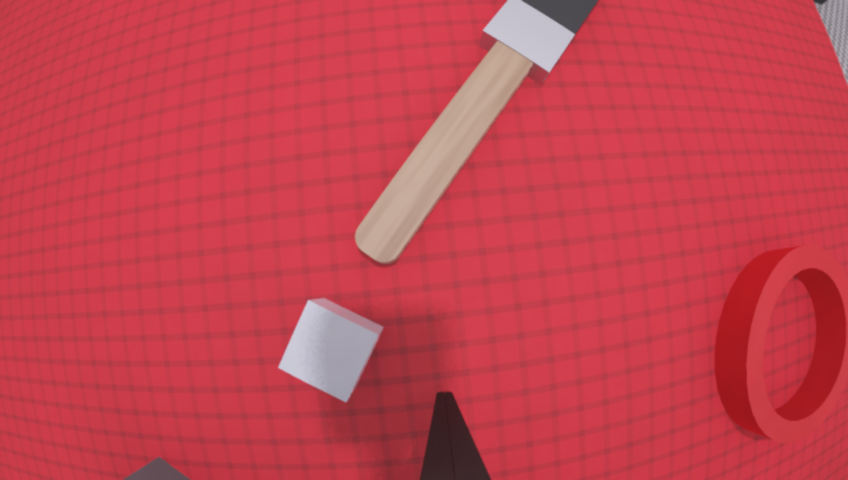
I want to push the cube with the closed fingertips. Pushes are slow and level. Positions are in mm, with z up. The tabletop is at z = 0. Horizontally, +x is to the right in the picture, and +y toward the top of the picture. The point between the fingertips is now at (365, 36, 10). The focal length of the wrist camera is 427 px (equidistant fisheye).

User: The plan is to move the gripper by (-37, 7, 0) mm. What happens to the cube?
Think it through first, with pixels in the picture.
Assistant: The push goes from (444, 395) to (345, 375).
In the picture, it goes mostly left.
The center of mass is at (334, 346).
The push's line passes below the center of mass.
Pushing left, below the center of mass, turns it clockwise.
Answer: It slides, and turns clockwise by about 20° (seen from above).

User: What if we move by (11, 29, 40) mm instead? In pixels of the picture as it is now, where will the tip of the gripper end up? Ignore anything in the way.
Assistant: (492, 328)
